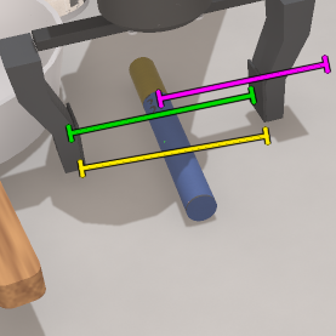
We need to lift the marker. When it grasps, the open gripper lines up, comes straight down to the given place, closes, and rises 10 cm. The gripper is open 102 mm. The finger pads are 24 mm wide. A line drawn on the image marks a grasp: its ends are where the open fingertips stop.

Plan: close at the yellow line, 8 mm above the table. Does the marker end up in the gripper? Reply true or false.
true
